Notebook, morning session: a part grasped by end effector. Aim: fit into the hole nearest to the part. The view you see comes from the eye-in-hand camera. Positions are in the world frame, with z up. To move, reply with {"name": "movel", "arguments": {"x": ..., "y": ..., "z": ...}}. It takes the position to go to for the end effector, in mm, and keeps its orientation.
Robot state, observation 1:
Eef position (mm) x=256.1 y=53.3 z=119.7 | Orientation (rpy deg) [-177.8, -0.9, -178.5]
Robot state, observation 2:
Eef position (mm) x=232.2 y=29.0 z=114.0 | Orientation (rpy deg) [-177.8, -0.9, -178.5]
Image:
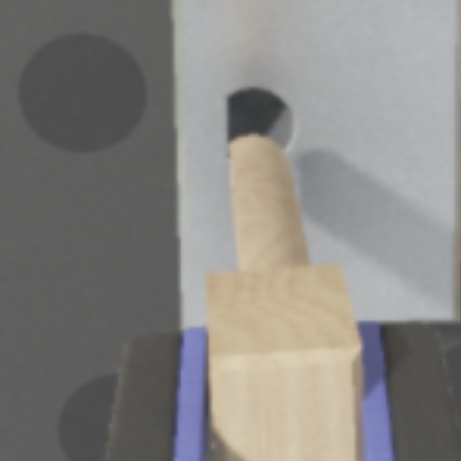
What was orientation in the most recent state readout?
[-177.8, -0.9, -178.5]
